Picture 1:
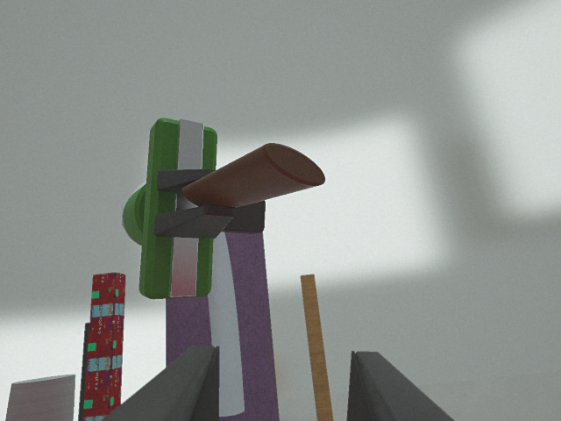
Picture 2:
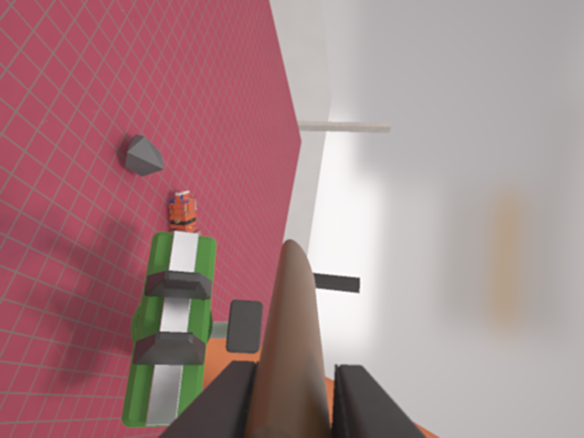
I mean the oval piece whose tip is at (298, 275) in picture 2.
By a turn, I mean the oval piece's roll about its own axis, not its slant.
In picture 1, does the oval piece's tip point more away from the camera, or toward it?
toward

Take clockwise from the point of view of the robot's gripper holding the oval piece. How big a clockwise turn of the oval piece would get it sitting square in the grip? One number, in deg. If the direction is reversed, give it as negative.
16.1
